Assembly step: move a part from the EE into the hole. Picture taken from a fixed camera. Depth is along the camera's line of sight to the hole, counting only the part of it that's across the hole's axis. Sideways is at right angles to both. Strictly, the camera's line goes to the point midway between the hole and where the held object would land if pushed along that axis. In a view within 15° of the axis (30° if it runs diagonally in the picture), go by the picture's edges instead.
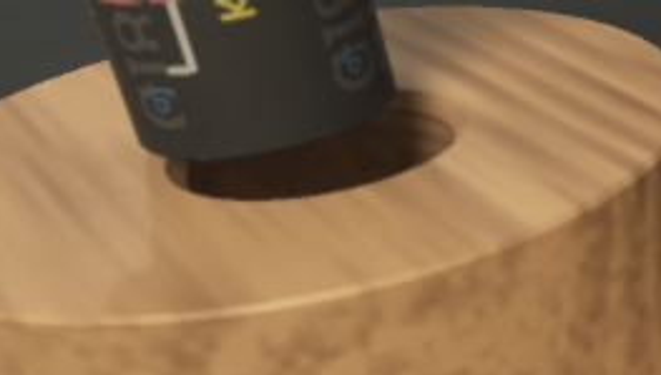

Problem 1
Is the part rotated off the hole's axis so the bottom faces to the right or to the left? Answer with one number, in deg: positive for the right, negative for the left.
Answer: 2
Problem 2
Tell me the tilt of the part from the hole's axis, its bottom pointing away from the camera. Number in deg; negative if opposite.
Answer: -2
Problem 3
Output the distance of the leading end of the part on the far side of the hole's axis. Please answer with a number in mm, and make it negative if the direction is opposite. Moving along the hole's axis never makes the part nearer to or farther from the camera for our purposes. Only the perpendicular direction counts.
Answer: 7
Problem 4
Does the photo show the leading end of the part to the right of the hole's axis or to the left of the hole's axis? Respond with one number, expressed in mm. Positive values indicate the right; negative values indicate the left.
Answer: -5
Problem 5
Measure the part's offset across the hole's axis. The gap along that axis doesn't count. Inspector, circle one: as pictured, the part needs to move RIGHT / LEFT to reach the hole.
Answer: Right
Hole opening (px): (318, 140)
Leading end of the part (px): (270, 114)
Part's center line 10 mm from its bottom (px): (245, 37)
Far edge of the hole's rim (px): (305, 99)
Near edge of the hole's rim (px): (332, 186)
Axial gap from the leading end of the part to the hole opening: 2 mm
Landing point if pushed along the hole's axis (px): (275, 131)
